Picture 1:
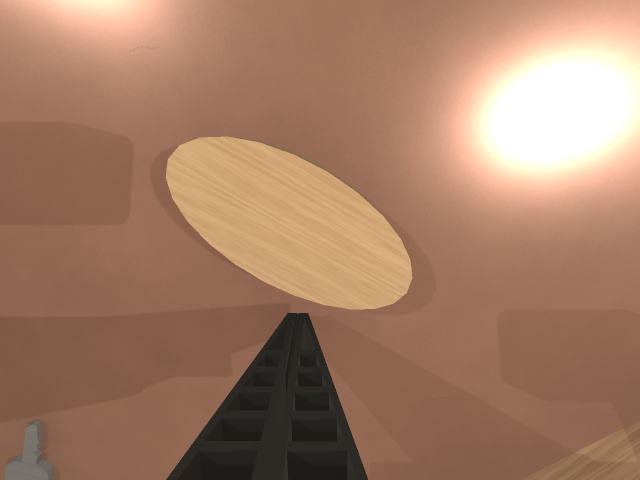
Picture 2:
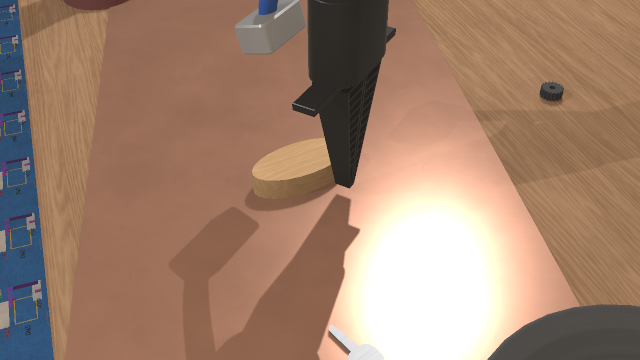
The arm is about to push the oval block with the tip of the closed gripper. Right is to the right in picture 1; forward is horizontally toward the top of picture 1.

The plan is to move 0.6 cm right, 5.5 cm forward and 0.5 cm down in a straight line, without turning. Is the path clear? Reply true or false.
false
